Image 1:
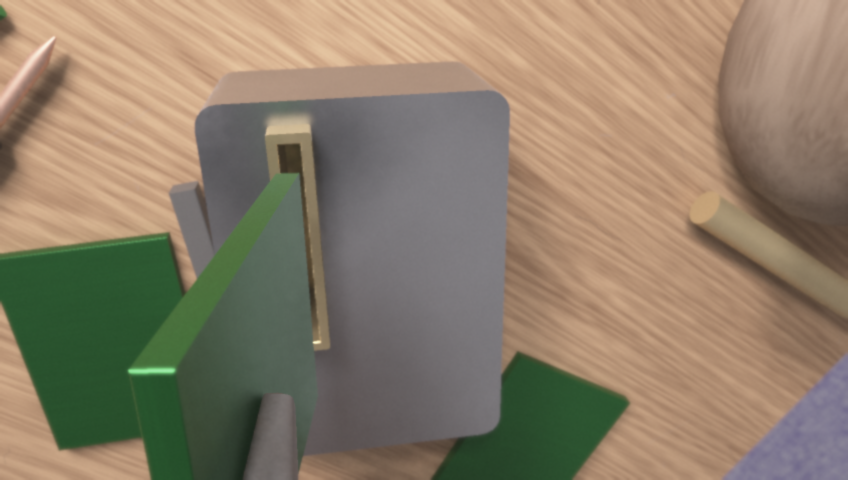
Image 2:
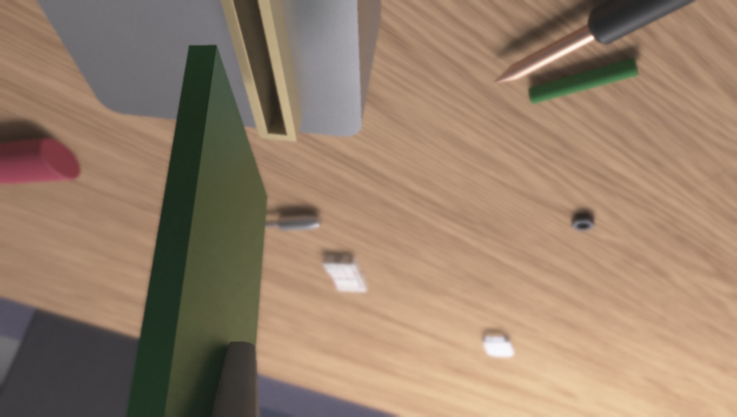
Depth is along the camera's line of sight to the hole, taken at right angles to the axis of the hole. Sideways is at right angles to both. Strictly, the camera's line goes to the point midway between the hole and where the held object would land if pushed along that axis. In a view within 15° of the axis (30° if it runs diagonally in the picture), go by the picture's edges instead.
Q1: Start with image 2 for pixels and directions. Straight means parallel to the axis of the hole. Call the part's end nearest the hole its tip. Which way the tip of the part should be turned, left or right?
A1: It should be turned to the right.
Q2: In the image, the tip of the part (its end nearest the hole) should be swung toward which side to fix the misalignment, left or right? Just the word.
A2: right
